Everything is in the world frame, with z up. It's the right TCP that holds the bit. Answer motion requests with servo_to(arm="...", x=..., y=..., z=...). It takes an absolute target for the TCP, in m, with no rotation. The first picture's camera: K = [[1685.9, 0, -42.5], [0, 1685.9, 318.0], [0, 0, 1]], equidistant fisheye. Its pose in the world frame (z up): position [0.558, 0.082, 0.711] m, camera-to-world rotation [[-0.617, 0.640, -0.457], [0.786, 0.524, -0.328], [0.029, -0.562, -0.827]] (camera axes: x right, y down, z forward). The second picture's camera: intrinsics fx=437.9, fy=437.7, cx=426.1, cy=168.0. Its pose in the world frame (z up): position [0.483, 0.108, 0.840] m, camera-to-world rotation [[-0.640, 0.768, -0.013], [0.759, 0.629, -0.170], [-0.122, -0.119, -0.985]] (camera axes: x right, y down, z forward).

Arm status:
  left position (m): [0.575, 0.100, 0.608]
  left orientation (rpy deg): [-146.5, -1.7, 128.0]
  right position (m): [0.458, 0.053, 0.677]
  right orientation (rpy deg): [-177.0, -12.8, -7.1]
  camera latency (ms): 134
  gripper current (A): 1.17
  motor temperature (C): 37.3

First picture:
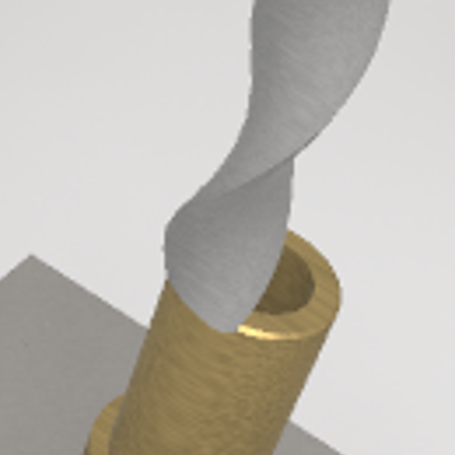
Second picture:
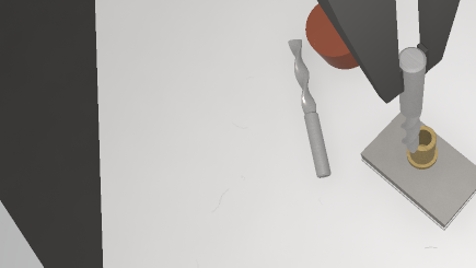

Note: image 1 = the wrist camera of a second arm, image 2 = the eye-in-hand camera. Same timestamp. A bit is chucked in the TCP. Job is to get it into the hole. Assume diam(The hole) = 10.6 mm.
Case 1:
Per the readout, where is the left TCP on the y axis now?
0.100
